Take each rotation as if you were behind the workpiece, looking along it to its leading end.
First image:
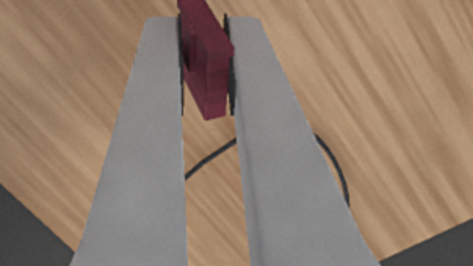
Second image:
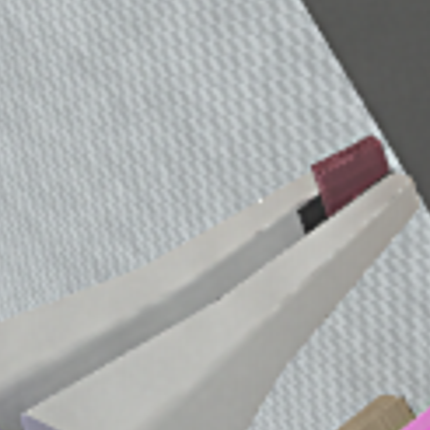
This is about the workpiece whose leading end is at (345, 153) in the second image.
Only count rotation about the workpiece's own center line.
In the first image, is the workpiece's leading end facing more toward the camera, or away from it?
Away

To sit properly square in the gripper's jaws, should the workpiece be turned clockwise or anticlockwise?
Clockwise
